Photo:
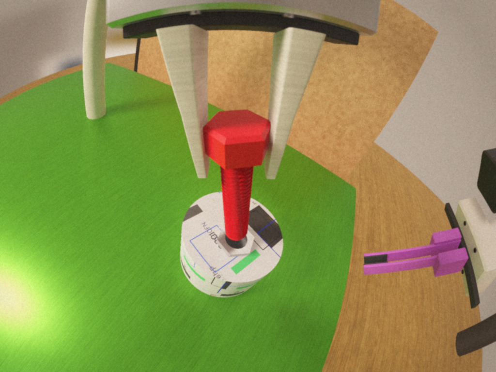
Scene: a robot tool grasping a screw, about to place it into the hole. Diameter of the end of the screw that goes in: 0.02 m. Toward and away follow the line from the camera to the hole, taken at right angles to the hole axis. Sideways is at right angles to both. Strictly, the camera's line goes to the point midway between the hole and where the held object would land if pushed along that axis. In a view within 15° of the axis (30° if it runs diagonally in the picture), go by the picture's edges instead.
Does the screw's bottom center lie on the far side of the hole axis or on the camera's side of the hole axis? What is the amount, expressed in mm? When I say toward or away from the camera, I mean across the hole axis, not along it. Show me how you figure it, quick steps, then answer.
Bottom at (236, 231), hole at (236, 238)
Gap along the axis ≈ 7.2 mm
Pushed straight in, it lands at (234, 235)
Its miss has a component of 2.0 px away from the camera
Scale that way ≈ 0.93 px/mm
Offset = 2.0 / 0.93 = 2.2 mm
=> 2.2 mm to the far side
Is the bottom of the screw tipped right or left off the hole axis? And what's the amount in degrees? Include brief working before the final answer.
Bottom at (236, 231)
50 mm back along its center line: (236, 193)
If it were straight, that would be at (255, 194)
The difference has a component of 16.5 px left
At about 1.48 px/mm, that's 16.5 / 1.48 = 11.1 mm
Its tail end leans asin(11.1 / 50) = 13° that way, so its bottom points right
=> 13 deg right
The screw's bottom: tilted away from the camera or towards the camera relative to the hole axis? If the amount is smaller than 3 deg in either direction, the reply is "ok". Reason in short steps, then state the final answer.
Bottom at (236, 231)
50 mm back along its center line: (236, 193)
If it were straight, that would be at (255, 194)
The difference has a component of 6.6 px towards the camera
At about 1.04 px/mm, that's 6.6 / 1.04 = 6.3 mm
Its tail end leans asin(6.3 / 50) = 7° that way, so its bottom points away from the camera
=> away
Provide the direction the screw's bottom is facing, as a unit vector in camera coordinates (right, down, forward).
[-0.06, 0.68, 0.73]
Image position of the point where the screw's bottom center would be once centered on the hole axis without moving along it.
(238, 234)
